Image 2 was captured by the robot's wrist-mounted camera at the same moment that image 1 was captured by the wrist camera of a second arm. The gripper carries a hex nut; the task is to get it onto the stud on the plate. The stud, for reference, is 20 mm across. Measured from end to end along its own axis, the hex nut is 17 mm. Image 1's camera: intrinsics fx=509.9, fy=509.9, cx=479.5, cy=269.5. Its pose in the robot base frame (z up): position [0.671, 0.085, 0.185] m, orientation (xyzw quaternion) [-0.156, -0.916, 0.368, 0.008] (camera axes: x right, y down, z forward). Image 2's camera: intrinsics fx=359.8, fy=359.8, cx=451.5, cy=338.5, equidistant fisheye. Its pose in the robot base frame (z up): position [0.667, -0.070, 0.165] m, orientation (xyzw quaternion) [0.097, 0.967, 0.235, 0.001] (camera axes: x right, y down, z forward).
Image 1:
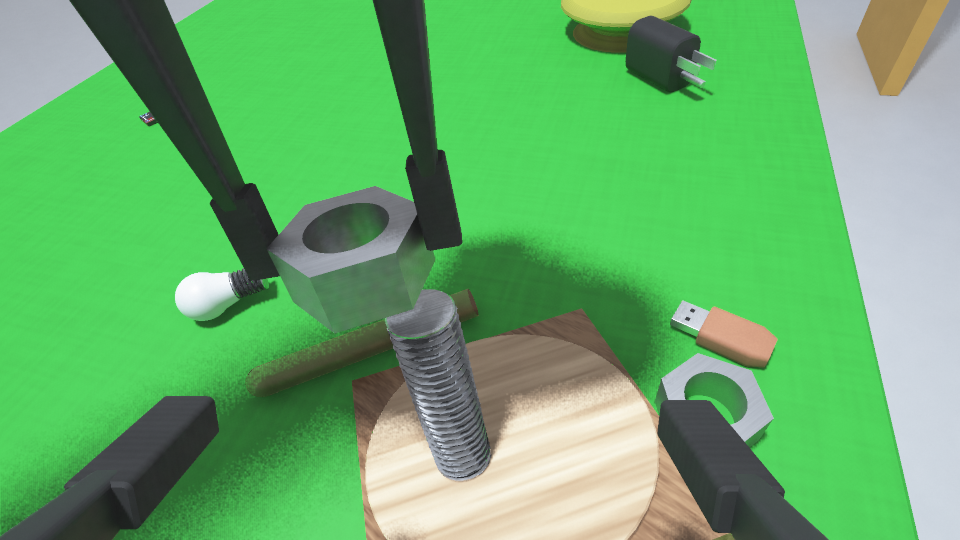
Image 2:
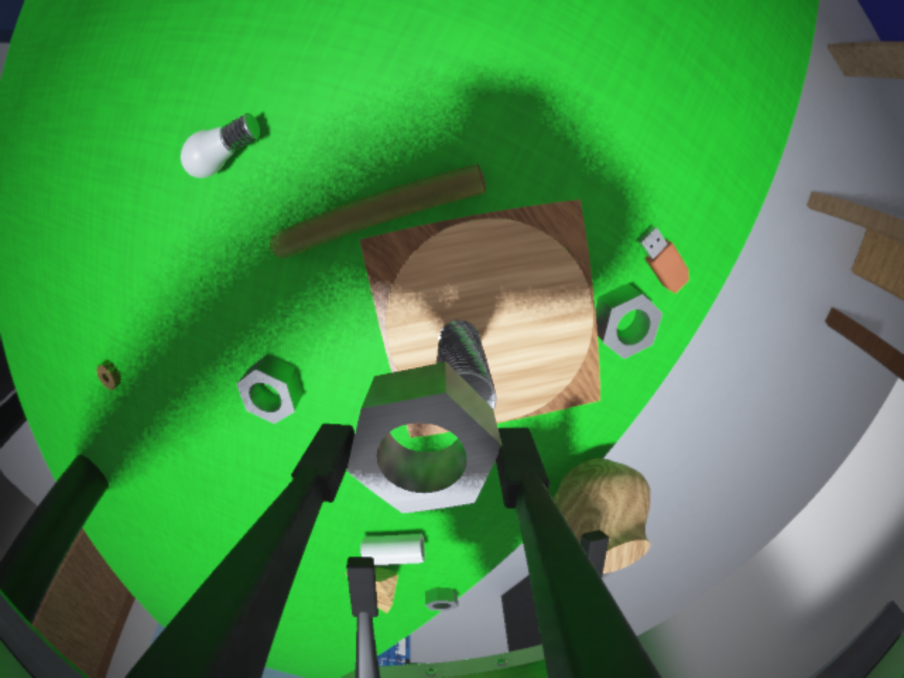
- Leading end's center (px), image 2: [424, 421]
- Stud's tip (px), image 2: [464, 402]
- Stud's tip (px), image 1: [419, 310]
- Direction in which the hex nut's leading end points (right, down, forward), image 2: [-0.02, -0.32, 0.95]
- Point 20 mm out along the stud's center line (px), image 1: [401, 249]
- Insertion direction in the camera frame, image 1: [0.16, 0.80, 0.58]
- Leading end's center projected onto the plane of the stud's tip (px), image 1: [379, 317]
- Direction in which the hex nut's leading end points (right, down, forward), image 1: [0.14, 0.77, 0.62]
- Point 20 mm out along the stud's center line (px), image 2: [467, 437]
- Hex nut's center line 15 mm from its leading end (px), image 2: [422, 455]
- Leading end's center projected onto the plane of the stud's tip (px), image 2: [427, 401]
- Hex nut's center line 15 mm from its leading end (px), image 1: [348, 233]
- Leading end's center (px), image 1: [366, 281]
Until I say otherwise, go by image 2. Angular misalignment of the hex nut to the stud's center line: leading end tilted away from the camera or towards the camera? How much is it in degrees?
Towards, 2.7°
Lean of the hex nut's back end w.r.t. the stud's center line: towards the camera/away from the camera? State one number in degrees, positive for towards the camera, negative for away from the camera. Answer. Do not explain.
-2.7
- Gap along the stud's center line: 12.3 mm
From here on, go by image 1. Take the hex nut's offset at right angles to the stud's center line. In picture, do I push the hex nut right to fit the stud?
Yes
